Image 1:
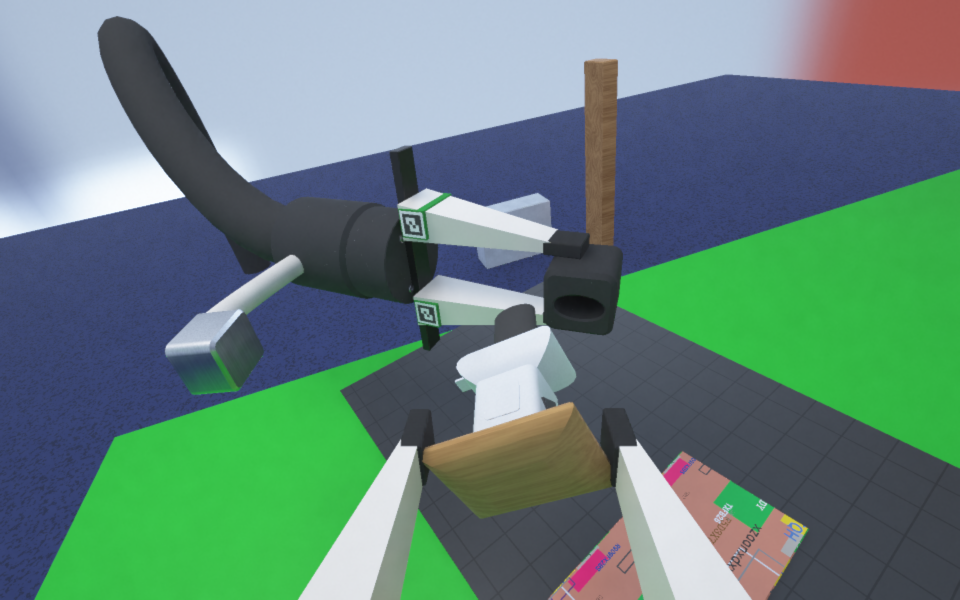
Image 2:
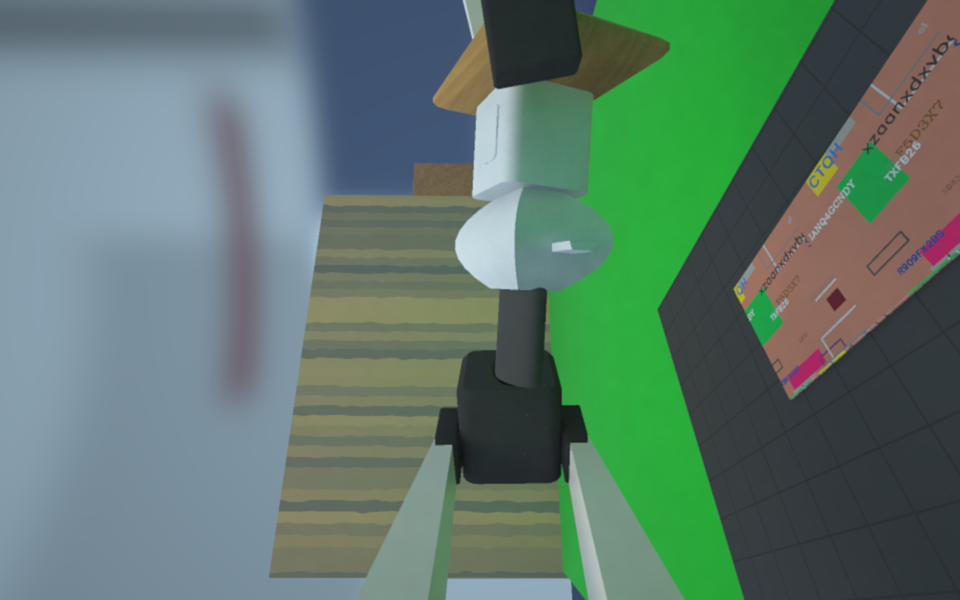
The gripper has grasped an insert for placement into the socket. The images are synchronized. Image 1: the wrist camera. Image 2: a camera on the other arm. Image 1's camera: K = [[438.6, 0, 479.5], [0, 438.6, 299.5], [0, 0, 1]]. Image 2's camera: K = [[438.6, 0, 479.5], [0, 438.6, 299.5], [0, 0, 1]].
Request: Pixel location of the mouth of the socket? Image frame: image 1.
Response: (578, 308)
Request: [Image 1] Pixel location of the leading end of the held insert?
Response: (514, 314)
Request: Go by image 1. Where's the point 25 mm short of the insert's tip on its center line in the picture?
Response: (515, 348)
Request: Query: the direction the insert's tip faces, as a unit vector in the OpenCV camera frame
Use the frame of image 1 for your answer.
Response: [0.04, -0.59, 0.81]
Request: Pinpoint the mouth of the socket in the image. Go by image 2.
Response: (512, 367)
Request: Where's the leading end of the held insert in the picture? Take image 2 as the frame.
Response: (517, 379)
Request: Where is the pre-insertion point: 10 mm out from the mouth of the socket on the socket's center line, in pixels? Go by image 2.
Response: (511, 341)
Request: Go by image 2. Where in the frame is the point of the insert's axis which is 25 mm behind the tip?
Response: (522, 291)
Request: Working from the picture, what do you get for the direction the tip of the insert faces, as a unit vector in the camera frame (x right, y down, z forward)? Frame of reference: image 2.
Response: [-0.05, 1.00, 0.03]
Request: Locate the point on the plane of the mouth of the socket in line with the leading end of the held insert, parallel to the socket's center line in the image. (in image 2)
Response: (518, 414)
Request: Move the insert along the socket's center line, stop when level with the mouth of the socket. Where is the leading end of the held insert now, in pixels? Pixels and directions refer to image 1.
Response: (520, 302)
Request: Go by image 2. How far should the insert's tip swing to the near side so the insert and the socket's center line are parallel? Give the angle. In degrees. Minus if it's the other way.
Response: -17
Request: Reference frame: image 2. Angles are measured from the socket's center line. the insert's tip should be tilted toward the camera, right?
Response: no
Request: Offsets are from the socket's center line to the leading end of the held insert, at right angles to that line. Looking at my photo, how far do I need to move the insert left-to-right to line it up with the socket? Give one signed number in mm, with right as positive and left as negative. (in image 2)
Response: -1.3 mm
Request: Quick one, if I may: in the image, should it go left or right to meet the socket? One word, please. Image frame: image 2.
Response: left
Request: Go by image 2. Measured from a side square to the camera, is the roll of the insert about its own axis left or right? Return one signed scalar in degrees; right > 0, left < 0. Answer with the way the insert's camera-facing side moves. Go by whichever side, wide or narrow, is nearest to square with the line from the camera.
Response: 27
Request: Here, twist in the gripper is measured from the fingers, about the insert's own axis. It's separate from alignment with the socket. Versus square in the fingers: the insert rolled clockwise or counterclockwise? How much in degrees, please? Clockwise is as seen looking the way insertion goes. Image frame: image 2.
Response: 25° counterclockwise
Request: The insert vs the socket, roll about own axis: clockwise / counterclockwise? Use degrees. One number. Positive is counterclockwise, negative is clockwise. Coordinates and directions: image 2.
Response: 24
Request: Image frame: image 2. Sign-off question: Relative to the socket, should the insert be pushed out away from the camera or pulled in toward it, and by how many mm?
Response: Out away from the camera, 29.2 mm
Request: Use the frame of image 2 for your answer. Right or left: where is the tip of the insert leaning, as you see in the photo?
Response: left
